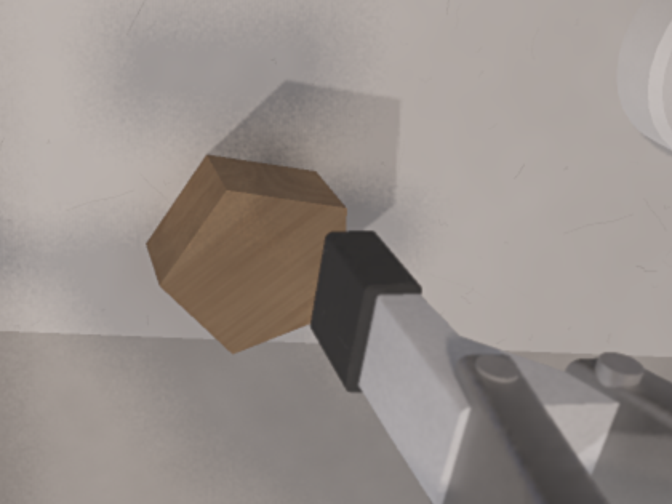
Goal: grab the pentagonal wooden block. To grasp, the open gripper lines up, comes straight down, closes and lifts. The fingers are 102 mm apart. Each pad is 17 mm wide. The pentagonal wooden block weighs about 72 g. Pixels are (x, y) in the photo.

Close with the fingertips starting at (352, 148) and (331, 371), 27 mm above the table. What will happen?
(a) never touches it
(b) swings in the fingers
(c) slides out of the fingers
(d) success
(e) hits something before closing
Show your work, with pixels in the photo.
Way in: clear.
The fingers overlap it by 5 mm from their tips.
Width at the pads: 50 mm
Once gripped, the pads press on it about 20° from head-on.
Weight: about 72 g
Center of mass: (249, 250), 30 mm horizontally from the middle of where it's gripped
The pads can hold that.
Answer: d
